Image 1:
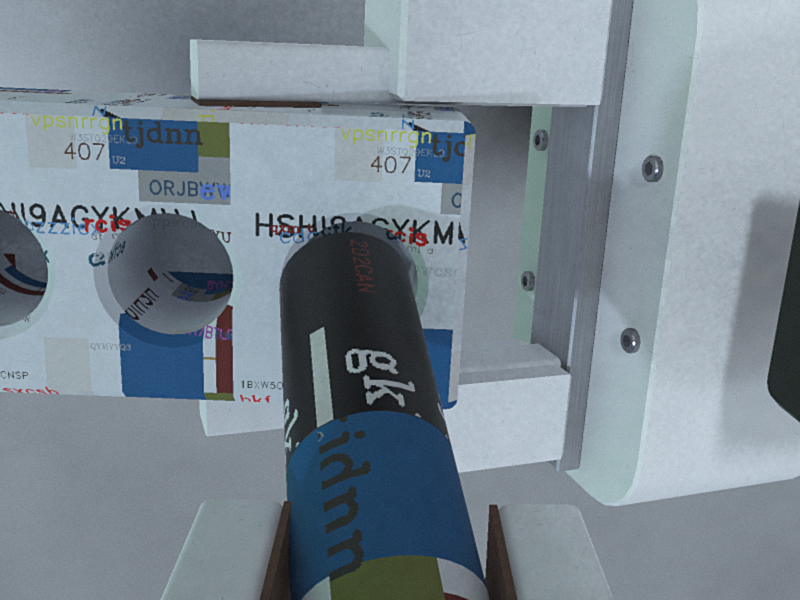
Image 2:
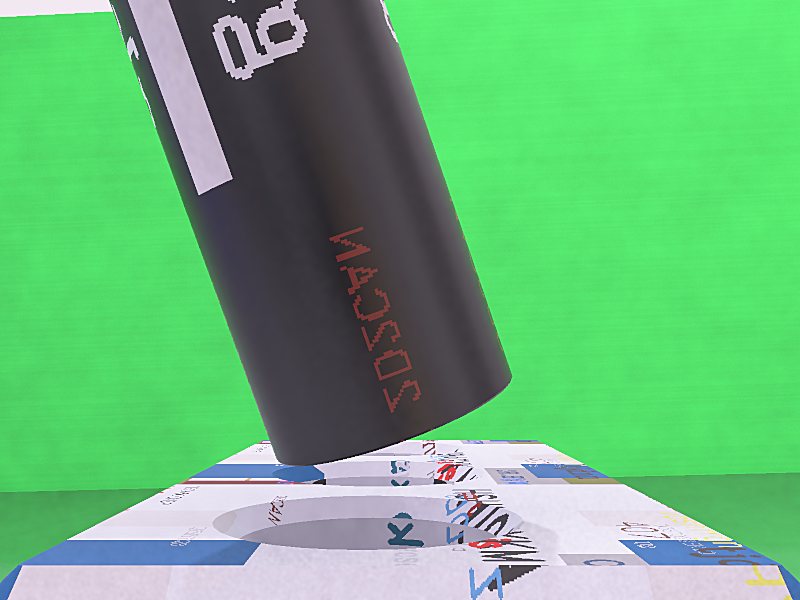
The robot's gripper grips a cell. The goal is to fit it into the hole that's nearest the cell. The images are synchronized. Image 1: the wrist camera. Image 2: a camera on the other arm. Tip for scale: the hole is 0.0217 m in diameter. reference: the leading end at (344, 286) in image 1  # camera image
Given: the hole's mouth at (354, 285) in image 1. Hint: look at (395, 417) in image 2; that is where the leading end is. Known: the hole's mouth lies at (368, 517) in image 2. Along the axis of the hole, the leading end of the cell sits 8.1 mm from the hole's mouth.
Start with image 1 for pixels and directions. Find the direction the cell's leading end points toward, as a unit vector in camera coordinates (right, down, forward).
[-0.13, -0.59, 0.79]

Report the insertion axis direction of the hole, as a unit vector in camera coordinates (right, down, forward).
[0.00, -0.29, 0.96]

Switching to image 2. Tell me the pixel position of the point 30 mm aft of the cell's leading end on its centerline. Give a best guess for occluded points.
(275, 78)

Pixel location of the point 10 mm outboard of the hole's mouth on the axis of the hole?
(369, 396)

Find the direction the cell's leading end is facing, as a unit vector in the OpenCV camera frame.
[0.33, 0.94, 0.07]

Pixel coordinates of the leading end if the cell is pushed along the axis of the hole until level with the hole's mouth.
(395, 515)

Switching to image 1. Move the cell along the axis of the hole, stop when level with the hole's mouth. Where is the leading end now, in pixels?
(347, 272)

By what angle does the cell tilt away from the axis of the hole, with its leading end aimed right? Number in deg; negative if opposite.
-11

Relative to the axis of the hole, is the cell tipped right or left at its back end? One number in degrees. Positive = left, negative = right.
-11

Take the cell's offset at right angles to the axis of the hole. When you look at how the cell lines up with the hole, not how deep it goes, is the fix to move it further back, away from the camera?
Yes

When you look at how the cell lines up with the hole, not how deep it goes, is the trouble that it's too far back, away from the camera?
No

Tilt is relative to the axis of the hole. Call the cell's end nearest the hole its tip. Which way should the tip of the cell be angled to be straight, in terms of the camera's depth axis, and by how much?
Away from the camera, 18°

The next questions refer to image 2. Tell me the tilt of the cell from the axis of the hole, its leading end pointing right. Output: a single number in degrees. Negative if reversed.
19

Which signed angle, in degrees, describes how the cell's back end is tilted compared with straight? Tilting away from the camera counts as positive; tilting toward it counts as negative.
-9°

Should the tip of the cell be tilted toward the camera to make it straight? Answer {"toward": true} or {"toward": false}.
{"toward": true}
